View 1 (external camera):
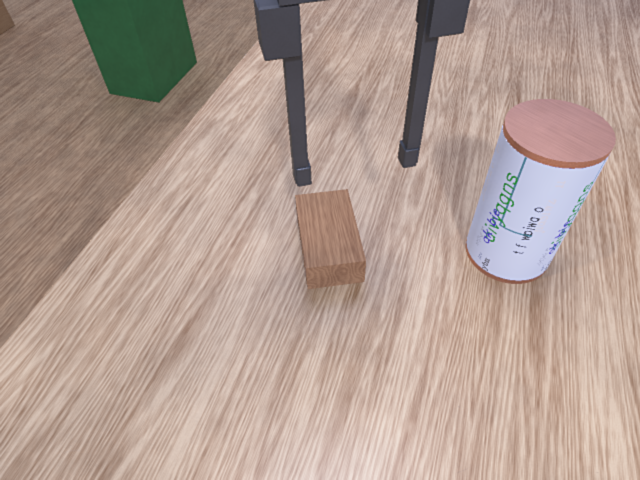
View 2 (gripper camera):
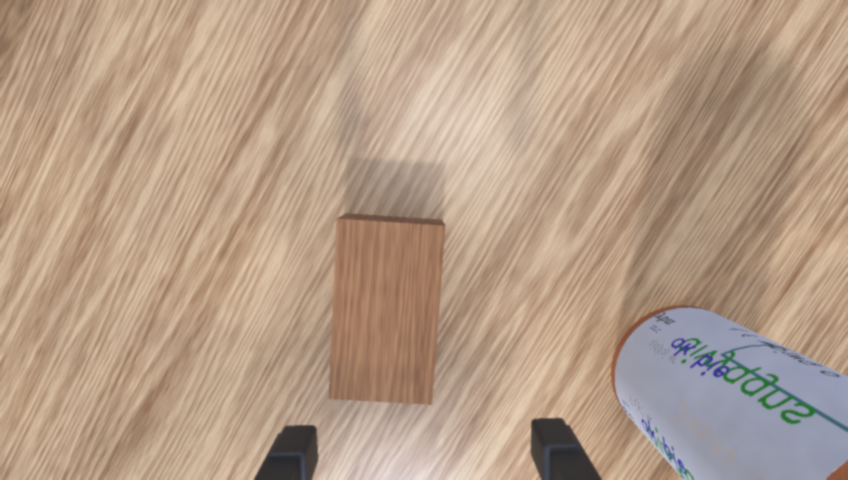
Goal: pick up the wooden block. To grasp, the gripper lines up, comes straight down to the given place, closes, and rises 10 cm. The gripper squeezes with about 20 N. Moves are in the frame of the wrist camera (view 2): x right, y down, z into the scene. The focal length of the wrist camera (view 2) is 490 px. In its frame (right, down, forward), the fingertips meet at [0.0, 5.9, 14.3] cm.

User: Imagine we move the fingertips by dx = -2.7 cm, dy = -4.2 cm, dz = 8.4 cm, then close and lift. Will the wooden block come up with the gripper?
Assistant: No

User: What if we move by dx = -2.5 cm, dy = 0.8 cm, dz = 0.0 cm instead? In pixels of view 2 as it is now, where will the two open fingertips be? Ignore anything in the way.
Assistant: [233, 471] and [446, 465]

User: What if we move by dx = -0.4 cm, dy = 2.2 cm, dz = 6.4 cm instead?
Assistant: [341, 432] and [488, 427]
